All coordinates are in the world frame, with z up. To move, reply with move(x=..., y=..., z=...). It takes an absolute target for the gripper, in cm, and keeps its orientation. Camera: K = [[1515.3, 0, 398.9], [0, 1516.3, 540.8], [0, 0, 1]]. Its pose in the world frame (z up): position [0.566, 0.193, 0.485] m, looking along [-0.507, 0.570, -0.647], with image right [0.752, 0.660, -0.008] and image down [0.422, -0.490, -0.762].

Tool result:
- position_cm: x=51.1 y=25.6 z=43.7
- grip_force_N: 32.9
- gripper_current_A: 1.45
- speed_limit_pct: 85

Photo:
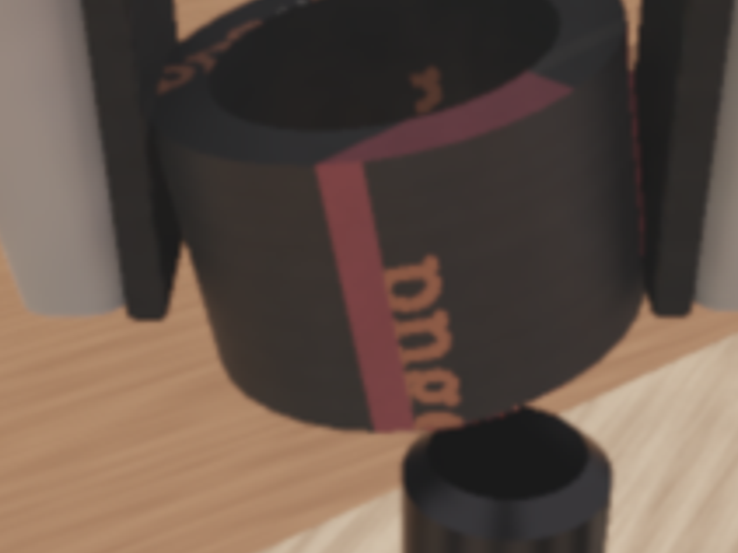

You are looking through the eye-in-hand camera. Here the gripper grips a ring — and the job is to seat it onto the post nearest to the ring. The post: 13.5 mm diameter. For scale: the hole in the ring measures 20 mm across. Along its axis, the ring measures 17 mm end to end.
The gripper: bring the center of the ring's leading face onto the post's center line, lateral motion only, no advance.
move(x=51.9, y=25.4, z=43.7)
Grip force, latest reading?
32.9 N
